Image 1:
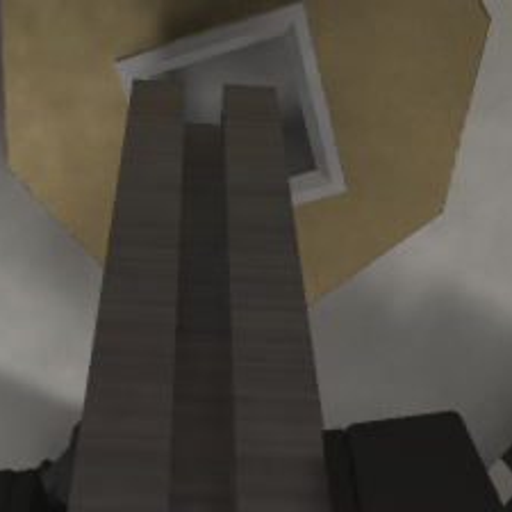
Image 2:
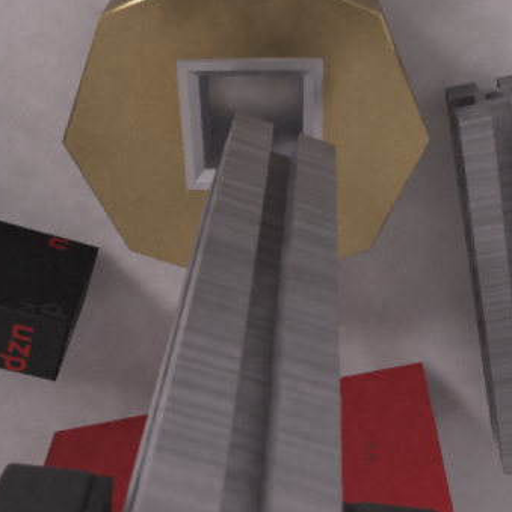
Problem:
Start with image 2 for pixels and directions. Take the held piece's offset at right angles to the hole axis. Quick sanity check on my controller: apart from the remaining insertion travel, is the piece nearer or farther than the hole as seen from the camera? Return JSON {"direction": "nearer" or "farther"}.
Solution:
{"direction": "farther"}
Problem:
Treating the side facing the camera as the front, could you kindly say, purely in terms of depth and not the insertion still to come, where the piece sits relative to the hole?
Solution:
Behind it
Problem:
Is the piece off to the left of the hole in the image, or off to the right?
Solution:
It's off to the right.
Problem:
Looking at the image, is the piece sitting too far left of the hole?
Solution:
No
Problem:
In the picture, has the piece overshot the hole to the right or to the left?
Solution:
It has overshot to the right.
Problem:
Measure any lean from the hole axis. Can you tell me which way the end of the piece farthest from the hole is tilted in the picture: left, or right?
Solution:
Left
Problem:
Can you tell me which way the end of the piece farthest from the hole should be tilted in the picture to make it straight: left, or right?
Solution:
Right
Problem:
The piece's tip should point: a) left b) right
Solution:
a
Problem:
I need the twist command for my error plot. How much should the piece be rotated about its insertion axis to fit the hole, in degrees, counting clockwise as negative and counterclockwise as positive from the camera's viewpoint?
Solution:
20°
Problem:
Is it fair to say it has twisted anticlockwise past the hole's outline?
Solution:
No
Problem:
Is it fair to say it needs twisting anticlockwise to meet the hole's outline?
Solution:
Yes
